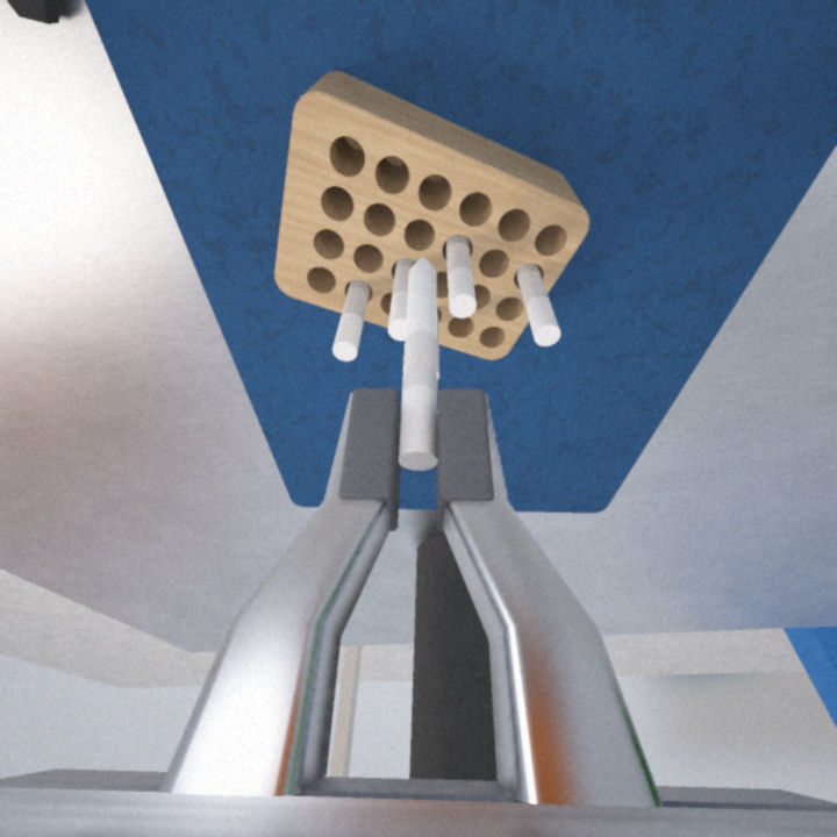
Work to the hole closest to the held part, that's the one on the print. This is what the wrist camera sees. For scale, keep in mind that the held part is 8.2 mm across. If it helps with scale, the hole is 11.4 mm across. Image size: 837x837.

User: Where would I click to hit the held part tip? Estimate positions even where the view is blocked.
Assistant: (423, 260)
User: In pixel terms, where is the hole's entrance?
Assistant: (419, 235)
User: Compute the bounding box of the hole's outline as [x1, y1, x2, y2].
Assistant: [403, 219, 435, 251]
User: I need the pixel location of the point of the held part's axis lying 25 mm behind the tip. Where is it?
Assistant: (421, 316)
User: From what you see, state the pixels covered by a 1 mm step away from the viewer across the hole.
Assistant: 2.8
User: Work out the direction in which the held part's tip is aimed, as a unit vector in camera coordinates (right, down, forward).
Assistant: [0.02, -0.83, 0.56]
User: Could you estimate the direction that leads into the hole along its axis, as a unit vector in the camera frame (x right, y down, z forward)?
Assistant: [0.02, -0.73, 0.68]
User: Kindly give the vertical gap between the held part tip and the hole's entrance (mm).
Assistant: 29.2
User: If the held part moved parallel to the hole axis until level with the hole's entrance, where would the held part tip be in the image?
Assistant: (424, 221)
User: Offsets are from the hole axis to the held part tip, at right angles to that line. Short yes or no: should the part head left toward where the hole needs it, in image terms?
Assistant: Yes
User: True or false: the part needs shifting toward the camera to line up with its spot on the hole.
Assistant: False
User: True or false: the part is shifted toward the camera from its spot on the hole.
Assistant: True
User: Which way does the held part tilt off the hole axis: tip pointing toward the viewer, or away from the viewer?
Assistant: Toward
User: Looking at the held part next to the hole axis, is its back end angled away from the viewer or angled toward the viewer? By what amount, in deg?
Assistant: 9° away
